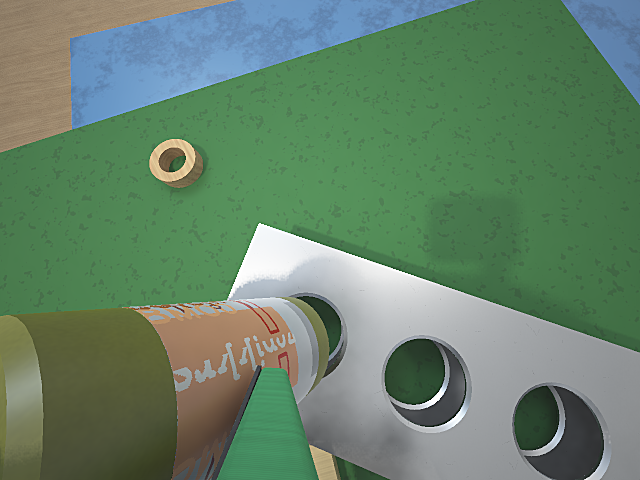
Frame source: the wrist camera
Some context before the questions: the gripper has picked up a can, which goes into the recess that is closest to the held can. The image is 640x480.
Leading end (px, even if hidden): [288, 343]
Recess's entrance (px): [305, 335]
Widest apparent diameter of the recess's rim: 82 px
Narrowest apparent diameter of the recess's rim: 76 px
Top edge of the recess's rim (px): [305, 296]
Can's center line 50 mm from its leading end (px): [188, 385]
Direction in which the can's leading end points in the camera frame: [0.40, 0.19, 0.89]

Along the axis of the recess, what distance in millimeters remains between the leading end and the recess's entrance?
Hard to tell from nearly end-on: probably 11 to 26 mm. A side view would help.
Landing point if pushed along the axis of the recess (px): [295, 333]

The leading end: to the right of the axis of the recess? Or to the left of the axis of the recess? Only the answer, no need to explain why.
Left

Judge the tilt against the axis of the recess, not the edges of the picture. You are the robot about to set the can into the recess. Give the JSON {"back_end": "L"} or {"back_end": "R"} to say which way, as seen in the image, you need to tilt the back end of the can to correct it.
{"back_end": "R"}

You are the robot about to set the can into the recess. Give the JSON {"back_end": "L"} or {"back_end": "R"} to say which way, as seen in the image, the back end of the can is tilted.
{"back_end": "L"}

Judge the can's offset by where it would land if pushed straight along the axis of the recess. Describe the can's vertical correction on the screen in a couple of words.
Move it down

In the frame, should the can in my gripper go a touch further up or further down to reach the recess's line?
down

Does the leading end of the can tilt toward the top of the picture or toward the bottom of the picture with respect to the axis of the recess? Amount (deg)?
Down, 1°

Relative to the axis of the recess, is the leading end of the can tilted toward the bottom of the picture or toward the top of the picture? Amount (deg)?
Down, 1°
